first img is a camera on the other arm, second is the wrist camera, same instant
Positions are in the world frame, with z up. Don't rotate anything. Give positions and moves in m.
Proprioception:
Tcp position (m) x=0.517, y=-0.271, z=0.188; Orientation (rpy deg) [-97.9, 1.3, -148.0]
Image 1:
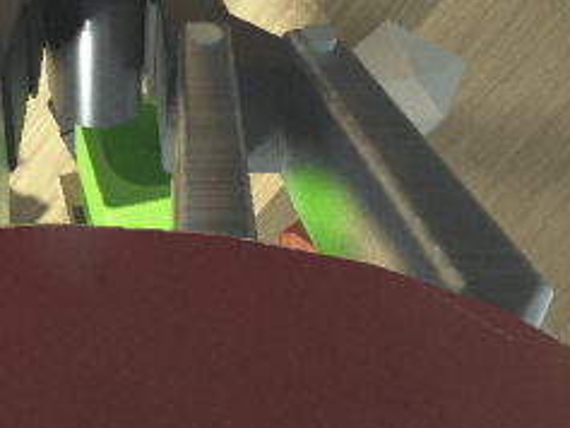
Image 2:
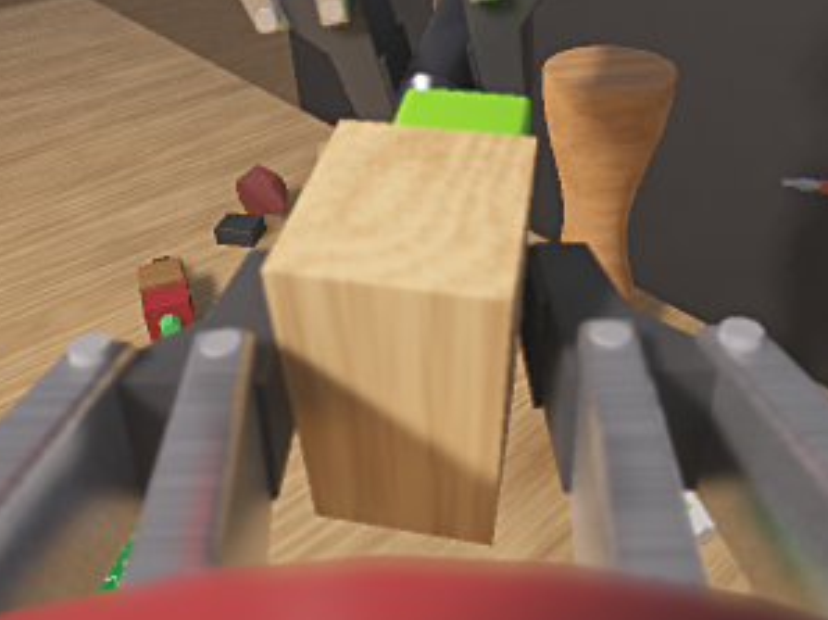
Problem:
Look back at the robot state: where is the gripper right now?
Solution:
x=0.517, y=-0.271, z=0.188

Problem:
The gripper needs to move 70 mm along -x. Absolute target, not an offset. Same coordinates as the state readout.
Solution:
x=0.447, y=-0.271, z=0.188
